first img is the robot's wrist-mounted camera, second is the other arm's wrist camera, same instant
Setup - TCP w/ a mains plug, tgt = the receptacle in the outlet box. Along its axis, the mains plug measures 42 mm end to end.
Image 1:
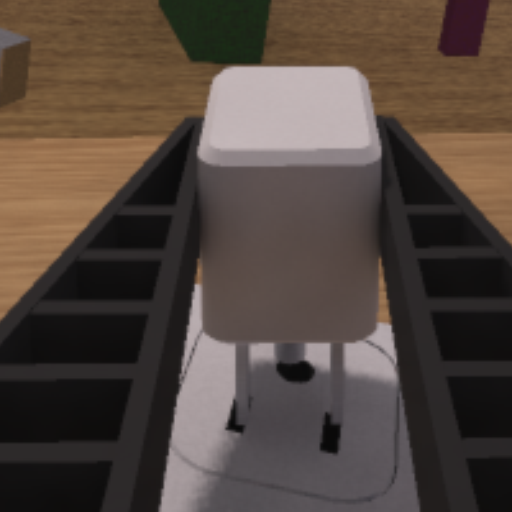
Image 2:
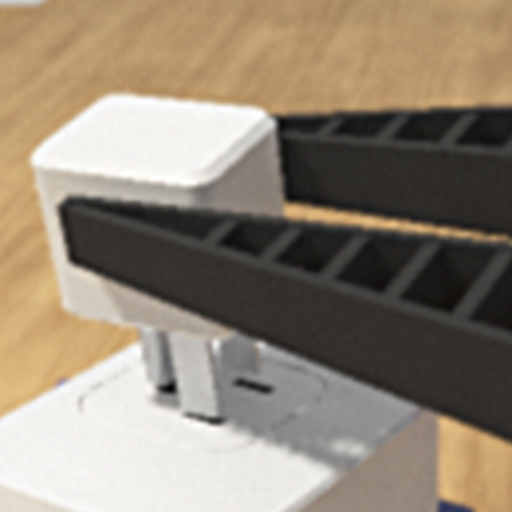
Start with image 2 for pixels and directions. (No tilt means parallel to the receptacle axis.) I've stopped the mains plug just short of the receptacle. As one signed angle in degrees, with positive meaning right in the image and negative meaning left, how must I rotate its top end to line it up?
4°
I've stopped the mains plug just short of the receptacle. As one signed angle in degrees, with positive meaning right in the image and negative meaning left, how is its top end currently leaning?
-4°
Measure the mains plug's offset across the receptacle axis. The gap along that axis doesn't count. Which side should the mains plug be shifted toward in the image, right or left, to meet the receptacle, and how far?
Right, 1 mm
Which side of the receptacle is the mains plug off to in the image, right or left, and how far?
Left, 1 mm
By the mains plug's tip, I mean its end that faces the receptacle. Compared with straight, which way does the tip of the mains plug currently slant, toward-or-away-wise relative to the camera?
Away from the camera
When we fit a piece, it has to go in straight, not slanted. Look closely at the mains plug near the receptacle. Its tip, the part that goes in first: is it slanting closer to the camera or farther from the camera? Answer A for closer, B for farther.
B
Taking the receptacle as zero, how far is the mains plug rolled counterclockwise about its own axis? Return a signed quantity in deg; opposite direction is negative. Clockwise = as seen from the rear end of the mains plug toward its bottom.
8
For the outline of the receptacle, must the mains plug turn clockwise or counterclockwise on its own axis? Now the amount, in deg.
Clockwise, 8°
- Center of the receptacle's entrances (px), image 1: (290, 397)
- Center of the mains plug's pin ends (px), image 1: (289, 383)
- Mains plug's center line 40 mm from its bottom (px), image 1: (290, 120)
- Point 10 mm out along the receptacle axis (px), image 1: (300, 334)
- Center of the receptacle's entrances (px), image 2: (202, 394)
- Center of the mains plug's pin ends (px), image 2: (194, 386)
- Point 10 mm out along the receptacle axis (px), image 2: (198, 334)
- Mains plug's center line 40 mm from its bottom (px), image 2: (154, 147)
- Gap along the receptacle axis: 1 mm
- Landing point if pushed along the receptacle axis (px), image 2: (194, 393)
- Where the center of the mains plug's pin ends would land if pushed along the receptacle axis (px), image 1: (288, 390)
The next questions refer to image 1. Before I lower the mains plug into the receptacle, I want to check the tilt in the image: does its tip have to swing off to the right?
No
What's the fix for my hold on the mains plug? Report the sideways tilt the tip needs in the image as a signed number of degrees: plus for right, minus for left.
-8°
